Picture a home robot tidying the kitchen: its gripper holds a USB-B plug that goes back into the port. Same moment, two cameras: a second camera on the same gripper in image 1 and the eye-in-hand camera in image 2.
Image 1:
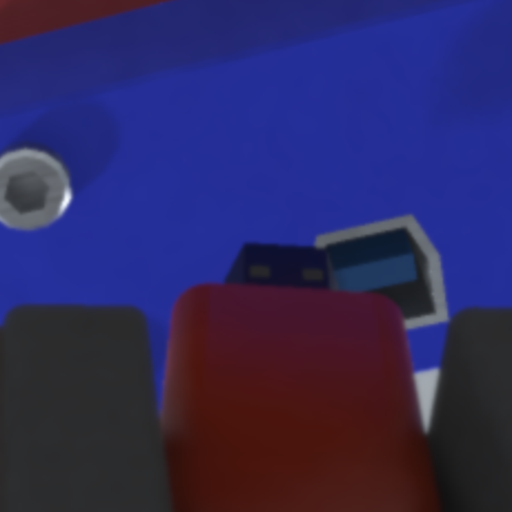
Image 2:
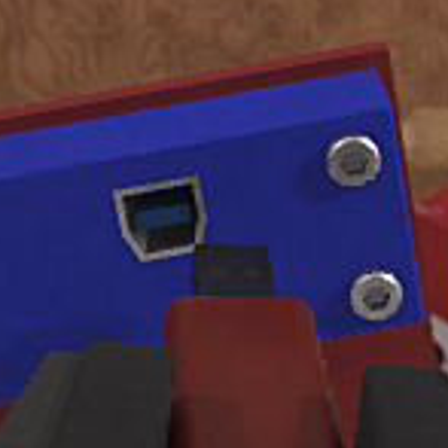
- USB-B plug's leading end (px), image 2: x=227, y=272
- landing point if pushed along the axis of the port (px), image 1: x=271, y=248
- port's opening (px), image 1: x=373, y=280
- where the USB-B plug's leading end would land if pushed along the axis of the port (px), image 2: x=227, y=243

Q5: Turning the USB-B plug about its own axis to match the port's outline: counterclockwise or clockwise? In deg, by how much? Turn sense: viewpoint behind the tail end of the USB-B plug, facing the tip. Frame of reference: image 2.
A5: counterclockwise, 16°

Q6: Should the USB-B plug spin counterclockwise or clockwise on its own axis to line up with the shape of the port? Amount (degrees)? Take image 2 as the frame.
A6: counterclockwise, 16°
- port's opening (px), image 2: x=163, y=219
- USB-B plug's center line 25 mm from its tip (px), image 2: x=247, y=432

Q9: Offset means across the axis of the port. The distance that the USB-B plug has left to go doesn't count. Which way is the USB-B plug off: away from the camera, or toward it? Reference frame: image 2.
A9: away

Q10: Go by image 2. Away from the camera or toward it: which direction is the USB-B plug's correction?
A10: Toward the camera.
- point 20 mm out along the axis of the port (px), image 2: x=149, y=307

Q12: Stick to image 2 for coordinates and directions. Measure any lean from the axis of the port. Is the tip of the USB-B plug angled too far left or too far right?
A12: Too far left

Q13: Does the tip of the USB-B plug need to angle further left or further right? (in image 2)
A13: Further right
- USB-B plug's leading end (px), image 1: x=279, y=293

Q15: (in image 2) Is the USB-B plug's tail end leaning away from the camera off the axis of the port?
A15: yes
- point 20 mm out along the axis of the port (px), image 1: x=413, y=420
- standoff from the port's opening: 7.1 mm
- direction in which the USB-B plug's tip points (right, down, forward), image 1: [0.13, -0.50, 0.86]

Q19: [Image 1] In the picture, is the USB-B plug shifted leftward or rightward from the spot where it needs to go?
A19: It's shifted leftward.

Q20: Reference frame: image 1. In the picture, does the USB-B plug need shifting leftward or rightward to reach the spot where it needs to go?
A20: It needs shifting rightward.
